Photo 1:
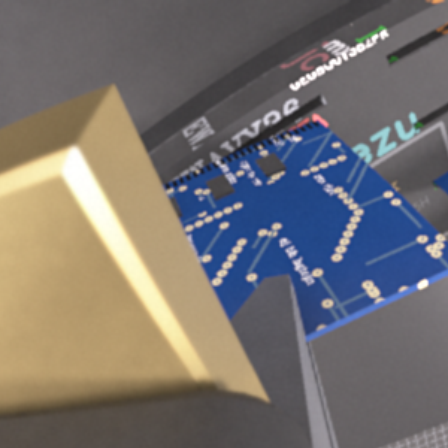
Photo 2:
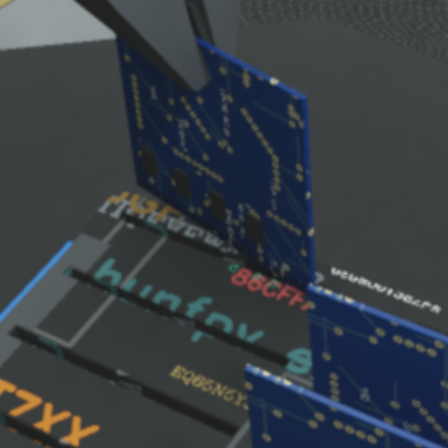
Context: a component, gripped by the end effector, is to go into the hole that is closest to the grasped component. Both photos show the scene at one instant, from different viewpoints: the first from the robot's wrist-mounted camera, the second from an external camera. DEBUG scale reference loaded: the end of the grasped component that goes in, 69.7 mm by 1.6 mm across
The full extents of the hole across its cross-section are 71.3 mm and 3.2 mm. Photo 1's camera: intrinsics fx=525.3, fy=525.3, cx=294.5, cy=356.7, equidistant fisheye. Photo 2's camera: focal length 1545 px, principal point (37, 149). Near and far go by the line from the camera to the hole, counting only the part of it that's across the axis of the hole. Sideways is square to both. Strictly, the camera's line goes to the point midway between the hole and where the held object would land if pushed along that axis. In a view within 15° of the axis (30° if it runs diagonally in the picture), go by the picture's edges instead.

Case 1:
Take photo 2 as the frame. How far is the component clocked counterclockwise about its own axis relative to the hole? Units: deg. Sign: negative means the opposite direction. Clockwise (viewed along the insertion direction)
-13
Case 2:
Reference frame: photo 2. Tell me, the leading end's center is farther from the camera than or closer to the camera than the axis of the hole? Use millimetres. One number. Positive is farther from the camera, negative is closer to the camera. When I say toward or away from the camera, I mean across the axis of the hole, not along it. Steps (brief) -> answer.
Photo 2: leading end at (222, 238), hole at (223, 253)
Photo 1: leading end at (203, 168), hole at (216, 169)
Let g be the gap along the axis, d the offset away from photo 2's camera, and s the offset to the right in photo 2
s ≈ 0.1 mm
In photo 2 it looks 4.3 mm out along the axis: 0.71 g + 0.7 d = 4.3
In photo 1 it looks -2.0 mm out along the axis: 0.5 g - 0.65 d - 0.57 s = -2.0
Solving: g = 1.8 mm, d = 4.3 mm
Final answer: 4.3
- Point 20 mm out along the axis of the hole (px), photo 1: (236, 203)
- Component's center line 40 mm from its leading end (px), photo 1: (248, 248)
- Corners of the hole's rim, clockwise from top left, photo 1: (113, 240), (320, 95), (324, 104), (120, 246)
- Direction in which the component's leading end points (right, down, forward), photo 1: [-0.37, -0.70, 0.61]
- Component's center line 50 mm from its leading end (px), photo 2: (208, 102)
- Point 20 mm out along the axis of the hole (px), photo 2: (217, 201)
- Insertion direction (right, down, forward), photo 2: [0.15, 0.75, 0.64]
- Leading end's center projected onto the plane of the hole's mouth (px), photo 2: (222, 242)
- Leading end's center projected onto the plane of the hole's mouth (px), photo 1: (202, 166)
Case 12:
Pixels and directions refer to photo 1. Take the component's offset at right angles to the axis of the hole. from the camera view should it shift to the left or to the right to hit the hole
to the right
